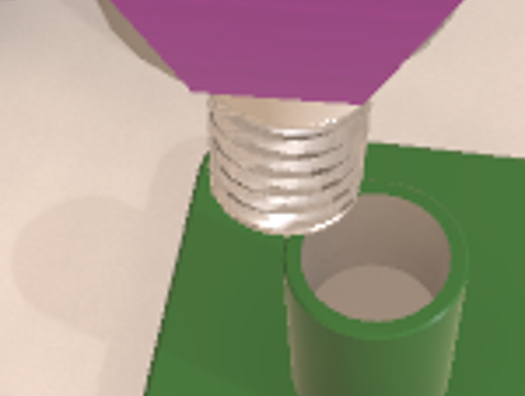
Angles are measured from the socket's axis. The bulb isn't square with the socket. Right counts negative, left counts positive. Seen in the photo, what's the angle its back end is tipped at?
-4°
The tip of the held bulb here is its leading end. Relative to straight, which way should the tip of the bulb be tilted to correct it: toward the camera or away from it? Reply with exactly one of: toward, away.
away
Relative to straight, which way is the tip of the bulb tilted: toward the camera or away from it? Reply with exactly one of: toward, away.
toward
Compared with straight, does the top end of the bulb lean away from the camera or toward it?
away
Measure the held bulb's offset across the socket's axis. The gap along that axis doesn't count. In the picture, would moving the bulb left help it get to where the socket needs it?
No
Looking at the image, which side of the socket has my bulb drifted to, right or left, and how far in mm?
Left, 10.3 mm
